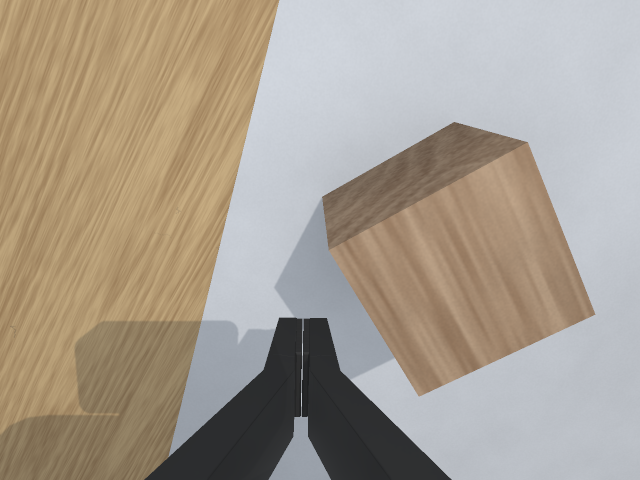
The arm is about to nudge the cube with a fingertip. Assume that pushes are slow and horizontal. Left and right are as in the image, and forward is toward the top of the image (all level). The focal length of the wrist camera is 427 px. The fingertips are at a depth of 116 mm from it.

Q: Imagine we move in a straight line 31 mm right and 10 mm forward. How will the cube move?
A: It slides, and turns counterclockwise by about 5° (seen from above).

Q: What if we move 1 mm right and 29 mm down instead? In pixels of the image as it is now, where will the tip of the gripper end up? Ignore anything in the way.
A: (307, 297)

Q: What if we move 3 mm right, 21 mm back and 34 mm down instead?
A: (313, 342)

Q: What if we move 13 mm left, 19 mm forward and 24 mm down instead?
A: (262, 249)
